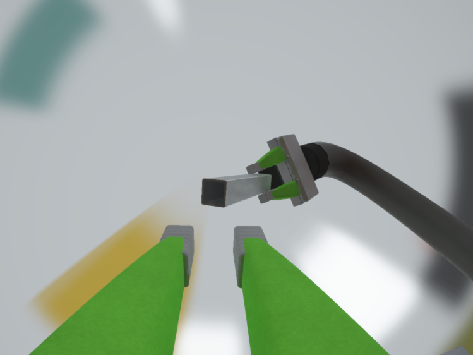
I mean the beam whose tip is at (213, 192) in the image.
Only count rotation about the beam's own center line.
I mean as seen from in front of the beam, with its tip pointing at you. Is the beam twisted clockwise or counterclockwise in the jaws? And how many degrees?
27° clockwise
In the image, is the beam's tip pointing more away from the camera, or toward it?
Toward
